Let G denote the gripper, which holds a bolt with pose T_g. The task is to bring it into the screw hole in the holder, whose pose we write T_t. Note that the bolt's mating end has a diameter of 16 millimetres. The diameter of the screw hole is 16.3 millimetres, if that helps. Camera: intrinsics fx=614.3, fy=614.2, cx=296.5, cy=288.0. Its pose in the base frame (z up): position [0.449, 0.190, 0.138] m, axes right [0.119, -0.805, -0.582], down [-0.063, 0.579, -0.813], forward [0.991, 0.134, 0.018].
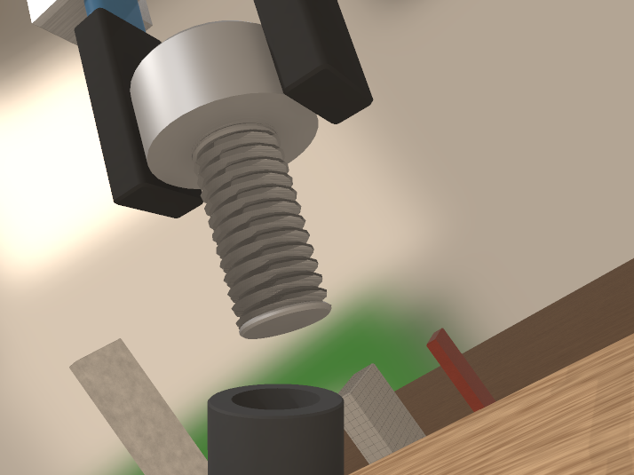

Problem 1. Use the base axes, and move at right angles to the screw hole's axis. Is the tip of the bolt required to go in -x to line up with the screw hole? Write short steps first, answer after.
Move right ≈ -1.8 mm, along [0.15, -0.80, -0.58]
Move away from the camera ≈ 12.5 mm, along [0.99, 0.12, 0.09]
x: -1.8 × 0.15 + 12.5 × 0.99 = 12.1 mm
Answer: No
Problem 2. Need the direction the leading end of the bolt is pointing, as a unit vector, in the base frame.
[-0.27, 0.28, -0.92]
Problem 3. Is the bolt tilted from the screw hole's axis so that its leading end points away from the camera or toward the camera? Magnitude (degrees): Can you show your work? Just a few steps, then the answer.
If it were straight, the bolt would be seen about 83° from end-on
It's seen about 101° from end-on
Its tail end leans 101 - 83 = 18° away from the camera, so its leading end points toward the camera
Answer: Toward, 18°
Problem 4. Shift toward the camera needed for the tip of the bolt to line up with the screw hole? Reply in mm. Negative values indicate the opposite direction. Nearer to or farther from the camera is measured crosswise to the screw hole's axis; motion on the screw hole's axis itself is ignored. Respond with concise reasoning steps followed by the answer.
Leading end at (286, 324), screw hole at (276, 398)
Gap along the axis ≈ 15.1 mm
Pushed straight in, it lands at (286, 416)
Its miss has a component of 18.6 px toward the camera
Scale that way ≈ 1.48 px/mm
Offset = 18.6 / 1.48 = 12.6 mm
Answer: -12.6
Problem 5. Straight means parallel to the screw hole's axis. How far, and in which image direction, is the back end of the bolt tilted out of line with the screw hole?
16° to the left
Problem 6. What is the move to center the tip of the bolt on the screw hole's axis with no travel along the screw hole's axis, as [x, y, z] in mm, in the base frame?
[12.1, 2.9, 2.1]
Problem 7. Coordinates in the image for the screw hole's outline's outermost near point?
(275, 409)
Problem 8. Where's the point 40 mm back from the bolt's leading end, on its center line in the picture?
(224, 111)
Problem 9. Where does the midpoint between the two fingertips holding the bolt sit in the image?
(239, 155)
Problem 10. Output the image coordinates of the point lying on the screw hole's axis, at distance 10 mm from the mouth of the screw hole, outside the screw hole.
(275, 343)
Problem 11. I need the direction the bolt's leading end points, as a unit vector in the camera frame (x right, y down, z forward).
[0.28, 0.93, -0.25]
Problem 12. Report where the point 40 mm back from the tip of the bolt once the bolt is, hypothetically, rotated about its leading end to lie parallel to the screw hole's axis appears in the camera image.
(286, 70)
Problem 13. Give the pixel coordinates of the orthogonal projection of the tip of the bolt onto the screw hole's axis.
(275, 316)
